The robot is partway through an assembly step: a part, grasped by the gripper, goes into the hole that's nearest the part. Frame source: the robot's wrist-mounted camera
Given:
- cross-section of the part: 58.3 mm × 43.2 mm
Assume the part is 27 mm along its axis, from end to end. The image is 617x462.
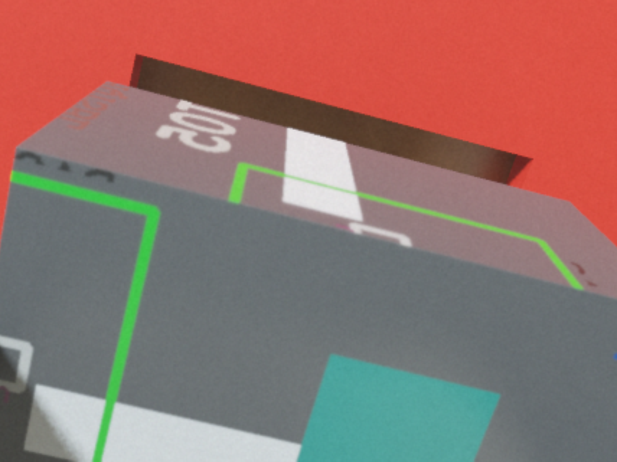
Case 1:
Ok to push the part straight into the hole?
Yes. It's lined up and straight, so slide it straight in.
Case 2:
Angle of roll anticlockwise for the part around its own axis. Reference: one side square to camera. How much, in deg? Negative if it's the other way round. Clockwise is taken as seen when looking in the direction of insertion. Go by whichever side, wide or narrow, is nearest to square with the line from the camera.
-15
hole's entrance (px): [298, 243]
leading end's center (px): [297, 296]
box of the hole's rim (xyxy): [79, 53, 533, 406]
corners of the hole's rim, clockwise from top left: [135, 53], [533, 158], [438, 406], [79, 321]
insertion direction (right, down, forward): [0.00, -0.26, 0.96]
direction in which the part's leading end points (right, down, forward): [0.00, -0.26, 0.96]
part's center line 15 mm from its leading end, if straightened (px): [296, 366]
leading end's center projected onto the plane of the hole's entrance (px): [297, 244]
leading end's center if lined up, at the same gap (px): [298, 294]
